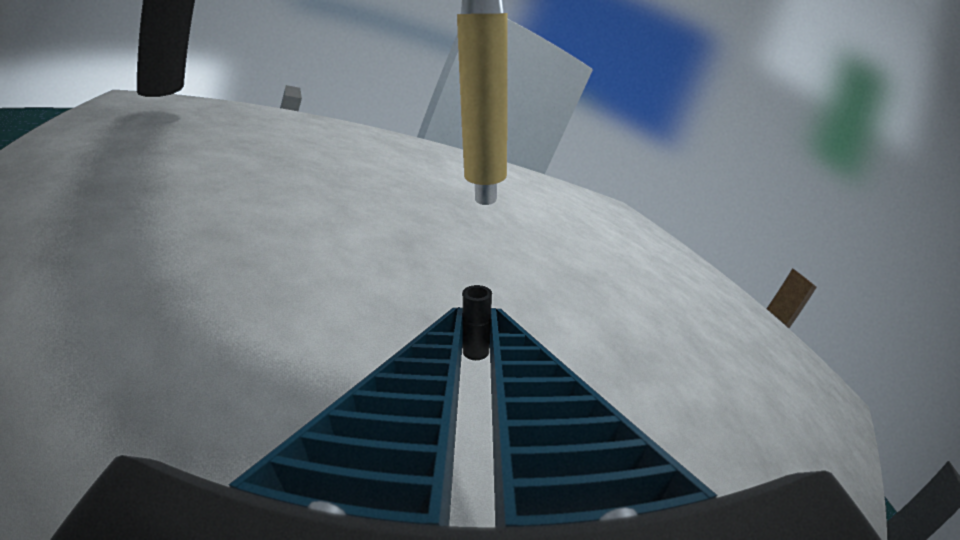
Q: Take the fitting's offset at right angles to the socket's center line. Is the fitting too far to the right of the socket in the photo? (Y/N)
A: Y

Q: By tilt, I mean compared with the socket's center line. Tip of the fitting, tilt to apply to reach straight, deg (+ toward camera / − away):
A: 12°

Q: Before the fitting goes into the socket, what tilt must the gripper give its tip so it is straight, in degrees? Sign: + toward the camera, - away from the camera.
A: +12°

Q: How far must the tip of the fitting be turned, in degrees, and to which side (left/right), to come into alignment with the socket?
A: 2 degrees, left

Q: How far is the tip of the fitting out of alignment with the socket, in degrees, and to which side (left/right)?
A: 2 degrees, right
